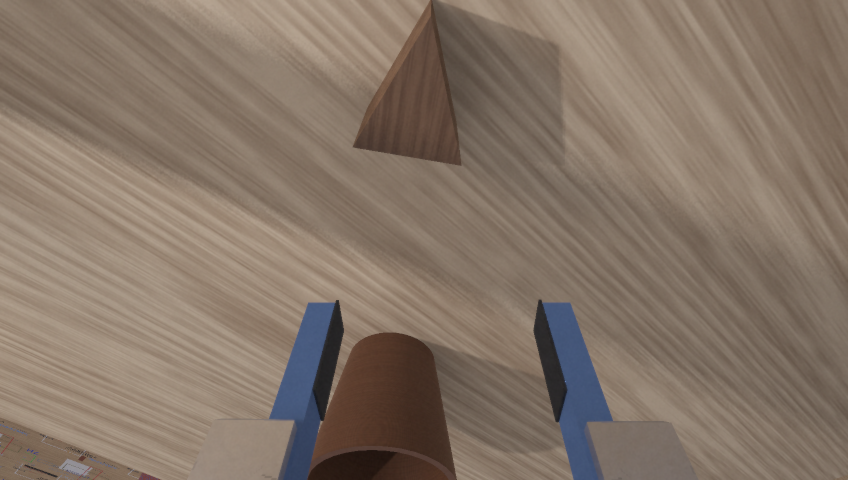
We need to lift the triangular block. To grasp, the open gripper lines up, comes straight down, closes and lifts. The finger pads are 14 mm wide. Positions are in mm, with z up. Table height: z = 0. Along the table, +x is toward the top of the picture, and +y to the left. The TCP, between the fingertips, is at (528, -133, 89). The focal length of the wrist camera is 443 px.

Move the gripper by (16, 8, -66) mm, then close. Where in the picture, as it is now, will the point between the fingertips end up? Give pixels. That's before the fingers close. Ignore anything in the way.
(417, 175)

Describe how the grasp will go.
The fingers miss it, and close on air.

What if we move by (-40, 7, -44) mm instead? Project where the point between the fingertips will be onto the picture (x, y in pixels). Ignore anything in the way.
(419, 309)

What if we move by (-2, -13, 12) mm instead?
(481, 351)
